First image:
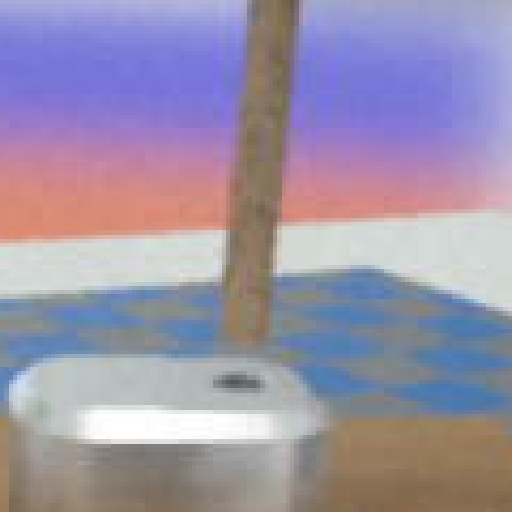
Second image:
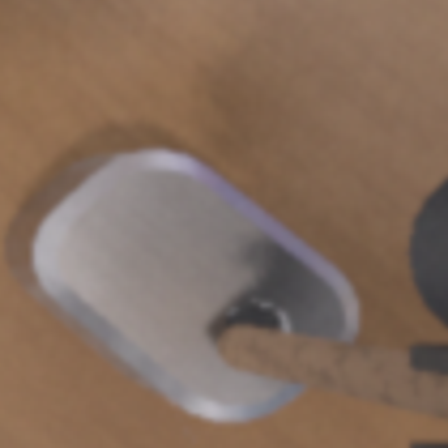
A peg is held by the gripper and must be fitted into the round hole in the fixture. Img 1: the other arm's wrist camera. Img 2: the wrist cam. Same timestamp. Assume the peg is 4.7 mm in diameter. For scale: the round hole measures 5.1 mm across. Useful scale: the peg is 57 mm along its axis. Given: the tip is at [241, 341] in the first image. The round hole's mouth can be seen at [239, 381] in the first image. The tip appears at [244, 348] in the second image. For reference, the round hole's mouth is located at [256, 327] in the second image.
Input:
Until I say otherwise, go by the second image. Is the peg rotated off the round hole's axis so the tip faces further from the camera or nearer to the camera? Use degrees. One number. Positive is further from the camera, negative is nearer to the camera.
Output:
-5
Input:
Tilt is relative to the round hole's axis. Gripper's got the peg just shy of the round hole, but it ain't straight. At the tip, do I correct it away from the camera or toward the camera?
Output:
Away
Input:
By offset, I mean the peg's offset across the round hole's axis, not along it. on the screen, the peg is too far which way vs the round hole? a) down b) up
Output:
a
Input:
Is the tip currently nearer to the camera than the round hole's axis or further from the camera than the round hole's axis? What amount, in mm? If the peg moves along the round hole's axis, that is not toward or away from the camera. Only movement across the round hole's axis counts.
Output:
2 mm nearer
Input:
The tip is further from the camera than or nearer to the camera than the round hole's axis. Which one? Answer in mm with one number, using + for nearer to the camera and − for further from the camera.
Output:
2
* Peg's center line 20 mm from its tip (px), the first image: [262, 126]
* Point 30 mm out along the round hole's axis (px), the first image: [259, 69]
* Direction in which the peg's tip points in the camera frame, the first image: [-0.10, 1.00, 0.01]
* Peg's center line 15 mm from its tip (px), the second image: [329, 365]
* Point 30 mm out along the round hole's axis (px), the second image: [402, 369]
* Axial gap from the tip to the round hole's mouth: 5 mm
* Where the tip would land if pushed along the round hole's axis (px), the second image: [226, 342]
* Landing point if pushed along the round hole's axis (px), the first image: [237, 391]
